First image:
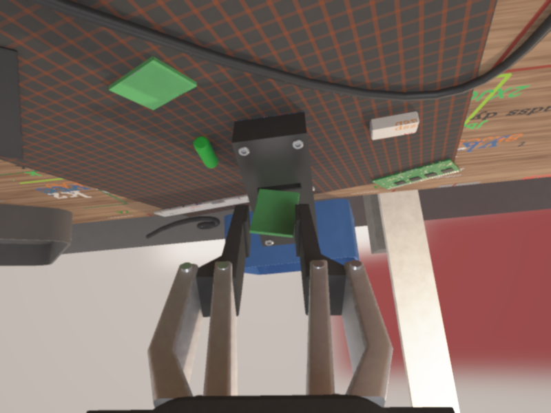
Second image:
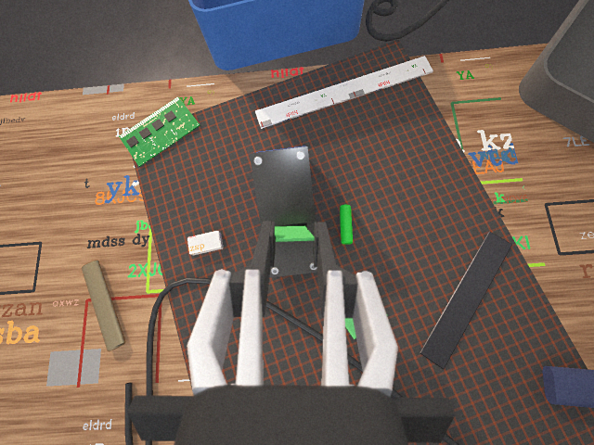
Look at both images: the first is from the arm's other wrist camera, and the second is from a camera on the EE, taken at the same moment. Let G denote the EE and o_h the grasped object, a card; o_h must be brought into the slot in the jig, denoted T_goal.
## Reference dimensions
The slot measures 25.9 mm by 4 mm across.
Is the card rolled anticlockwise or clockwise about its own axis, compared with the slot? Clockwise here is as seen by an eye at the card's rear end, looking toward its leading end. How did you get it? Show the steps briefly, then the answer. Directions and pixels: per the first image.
Across its leading end, its midline runs from (259, 189) to (299, 193)
Matched to the slot, that would run from (260, 191) to (299, 191)
So it's rolled about 8° clockwise
Final answer: Clockwise
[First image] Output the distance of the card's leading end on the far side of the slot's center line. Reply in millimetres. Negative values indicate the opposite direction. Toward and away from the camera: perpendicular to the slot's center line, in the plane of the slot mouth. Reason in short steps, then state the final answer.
The first image: leading end at (279, 191), slot at (279, 188)
The second image: leading end at (288, 227), slot at (288, 228)
Let g be the gap along the axis, d the offset away from the first image's camera, and s the offset to the right in the first image
s ≈ 0.1 mm
In the first image it looks 2.0 mm out along the axis: 0.69 g + 0.72 d = 2.0
In the second image it looks -0.3 mm out along the axis: 0.27 g - 0.96 d + 0.07 s = -0.3
Solving: g = 2.0 mm, d = 0.9 mm
Final answer: 0.9
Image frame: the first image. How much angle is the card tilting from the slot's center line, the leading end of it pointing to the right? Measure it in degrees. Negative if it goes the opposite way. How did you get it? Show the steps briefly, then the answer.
Leading end at (279, 191)
30 mm back along its center line: (271, 231)
If it were straight, that would be at (280, 230)
The difference has a component of 8.5 px to the left
At about 1.84 px/mm, that's 8.5 / 1.84 = 4.6 mm
Its rear end leans asin(4.6 / 30) = 9° that way, so its leading end points to the right
Final answer: 9
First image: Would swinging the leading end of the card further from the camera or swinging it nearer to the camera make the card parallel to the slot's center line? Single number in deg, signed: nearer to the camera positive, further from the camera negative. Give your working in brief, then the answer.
If it were straight, the card would be seen about 44° from end-on
It's seen about 47° from end-on
Its rear end leans 47 - 44 = 3° further from the camera, so its leading end points nearer to the camera
Final answer: -3
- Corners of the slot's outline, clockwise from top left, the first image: (257, 188), (300, 183), (300, 188), (258, 193)
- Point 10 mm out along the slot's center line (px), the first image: (279, 200)
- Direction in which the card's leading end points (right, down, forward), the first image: [0.15, -0.75, 0.65]
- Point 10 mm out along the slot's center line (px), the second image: (288, 232)
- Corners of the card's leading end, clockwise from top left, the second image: (272, 226), (304, 225), (304, 228), (272, 229)
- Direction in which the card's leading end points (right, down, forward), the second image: [-0.16, -0.22, 0.96]
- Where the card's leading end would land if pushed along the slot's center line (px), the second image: (288, 227)
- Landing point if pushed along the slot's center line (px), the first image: (279, 189)
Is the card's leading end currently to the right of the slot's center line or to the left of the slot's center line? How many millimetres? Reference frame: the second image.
0.2 mm left
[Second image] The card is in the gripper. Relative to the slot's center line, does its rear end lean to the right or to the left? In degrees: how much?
9° right
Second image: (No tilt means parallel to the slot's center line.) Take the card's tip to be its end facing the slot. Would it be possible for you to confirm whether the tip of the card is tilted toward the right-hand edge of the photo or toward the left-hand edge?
It is tilted toward the left-hand edge.
